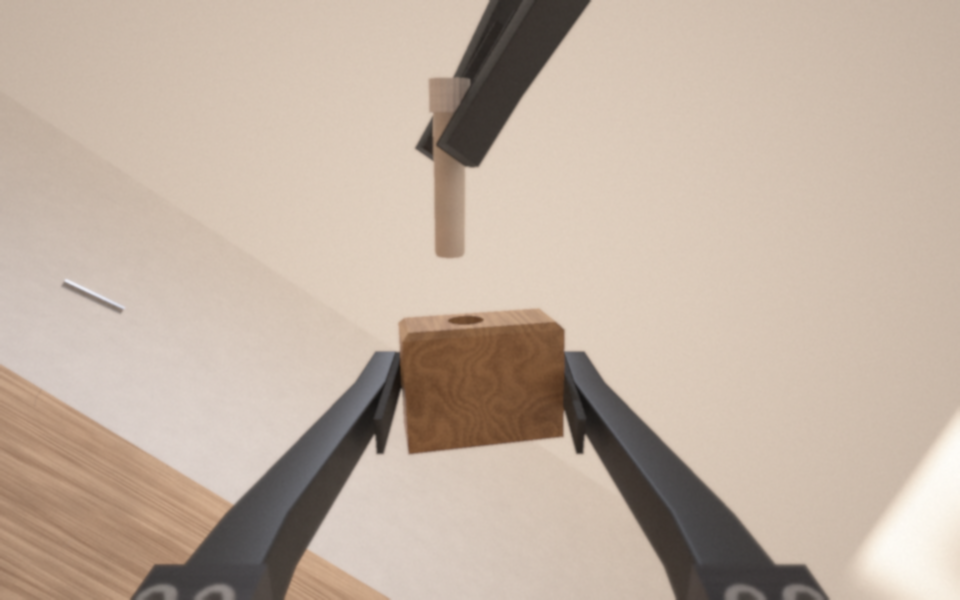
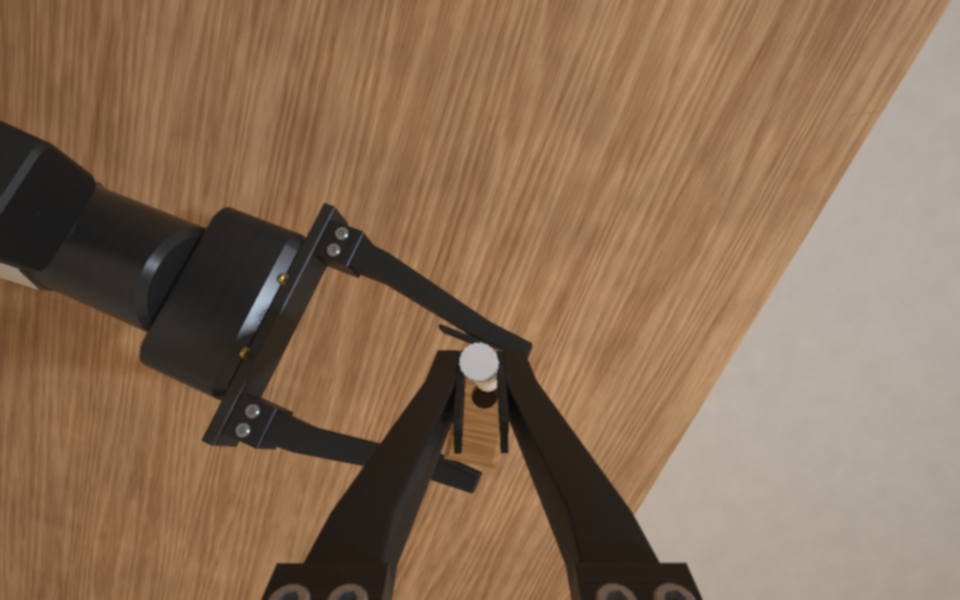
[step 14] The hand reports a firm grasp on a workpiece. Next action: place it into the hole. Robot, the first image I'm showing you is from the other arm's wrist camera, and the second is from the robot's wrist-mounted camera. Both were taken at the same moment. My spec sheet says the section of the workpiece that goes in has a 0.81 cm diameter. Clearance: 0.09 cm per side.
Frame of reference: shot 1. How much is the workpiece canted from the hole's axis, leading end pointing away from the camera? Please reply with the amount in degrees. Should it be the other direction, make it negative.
+4

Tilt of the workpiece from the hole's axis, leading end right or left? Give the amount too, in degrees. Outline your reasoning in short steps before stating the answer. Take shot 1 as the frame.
Leading end at (449, 255)
30 mm back along its center line: (449, 138)
If it were straight, that would be at (445, 138)
The difference has a component of 3.6 px right
At about 3.97 px/mm, that's 3.6 / 3.97 = 0.9 mm
Its back end leans asin(0.9 / 30) = 2° that way, so its leading end points left
Answer: Left, 2°
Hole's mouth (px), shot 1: (465, 320)
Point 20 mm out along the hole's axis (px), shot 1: (463, 247)
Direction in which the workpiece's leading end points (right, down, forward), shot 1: [-0.01, 0.96, 0.28]
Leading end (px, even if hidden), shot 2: (487, 379)
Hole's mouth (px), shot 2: (484, 395)
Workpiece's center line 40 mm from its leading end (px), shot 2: (479, 363)
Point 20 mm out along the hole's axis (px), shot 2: (485, 389)
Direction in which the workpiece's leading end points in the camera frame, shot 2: [0.07, 0.25, 0.97]
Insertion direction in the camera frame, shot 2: [0.00, 0.25, 0.97]
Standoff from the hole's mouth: 18.0 mm
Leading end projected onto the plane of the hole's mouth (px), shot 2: (487, 385)
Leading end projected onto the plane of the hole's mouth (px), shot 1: (452, 320)

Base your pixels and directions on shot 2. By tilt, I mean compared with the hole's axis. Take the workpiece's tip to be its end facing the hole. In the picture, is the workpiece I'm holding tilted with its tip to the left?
No

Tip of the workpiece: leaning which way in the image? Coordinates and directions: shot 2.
Right

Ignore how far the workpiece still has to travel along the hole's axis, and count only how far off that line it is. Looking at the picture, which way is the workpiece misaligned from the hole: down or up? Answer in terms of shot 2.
Up
